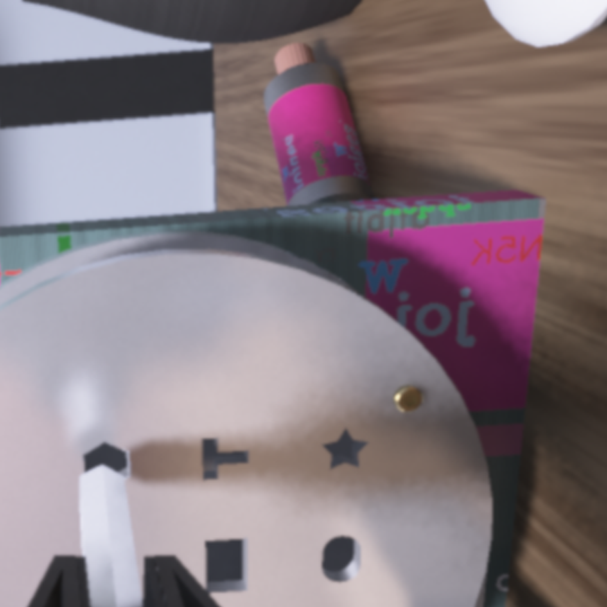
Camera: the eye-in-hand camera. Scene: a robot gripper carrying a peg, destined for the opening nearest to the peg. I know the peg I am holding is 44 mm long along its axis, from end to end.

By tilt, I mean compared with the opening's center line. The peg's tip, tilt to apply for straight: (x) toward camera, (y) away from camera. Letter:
y

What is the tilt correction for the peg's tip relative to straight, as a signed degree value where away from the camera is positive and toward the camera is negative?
+2°

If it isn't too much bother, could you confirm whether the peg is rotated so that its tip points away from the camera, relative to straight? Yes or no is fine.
No

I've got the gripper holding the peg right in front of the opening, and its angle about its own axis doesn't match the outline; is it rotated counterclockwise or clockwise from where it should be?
It's rotated 4° clockwise from where it should be.

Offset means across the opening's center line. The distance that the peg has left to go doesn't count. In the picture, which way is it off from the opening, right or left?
left
